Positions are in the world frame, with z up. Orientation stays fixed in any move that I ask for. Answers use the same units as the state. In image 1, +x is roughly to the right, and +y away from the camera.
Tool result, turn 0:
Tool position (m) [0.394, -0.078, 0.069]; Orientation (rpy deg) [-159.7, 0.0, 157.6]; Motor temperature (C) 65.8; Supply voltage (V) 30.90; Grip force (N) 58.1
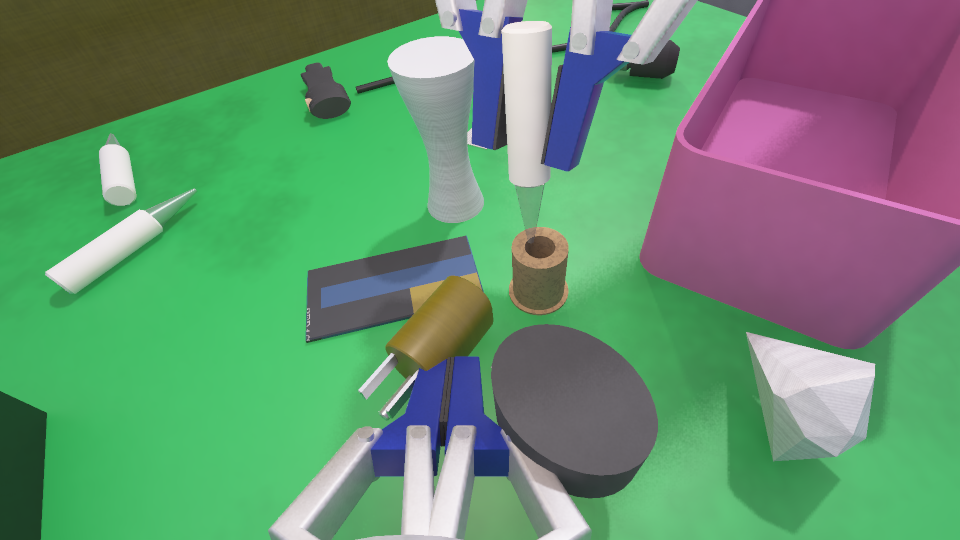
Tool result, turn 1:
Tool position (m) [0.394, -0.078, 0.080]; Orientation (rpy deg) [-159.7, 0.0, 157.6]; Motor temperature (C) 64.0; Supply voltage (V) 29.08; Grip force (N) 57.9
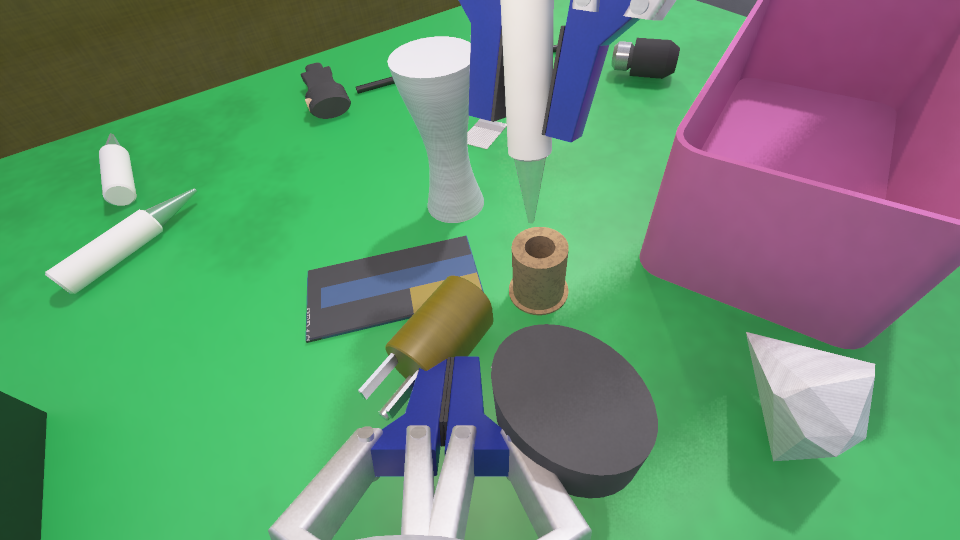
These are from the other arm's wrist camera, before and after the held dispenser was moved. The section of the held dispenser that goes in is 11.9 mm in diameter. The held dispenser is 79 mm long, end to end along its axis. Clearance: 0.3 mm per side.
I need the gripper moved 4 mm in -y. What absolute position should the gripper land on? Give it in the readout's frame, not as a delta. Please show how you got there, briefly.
Now at [0.394, -0.078, 0.080]
Move by [0.000, -0.004, 0.000]
x: 0.394 + 0.000 = 0.394
y: -0.078 - 0.004 = -0.082
z: 0.080 + 0.000 = 0.080
Answer: [0.394, -0.082, 0.080]

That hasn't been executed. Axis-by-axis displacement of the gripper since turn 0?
[0.000, 0.000, 0.011]
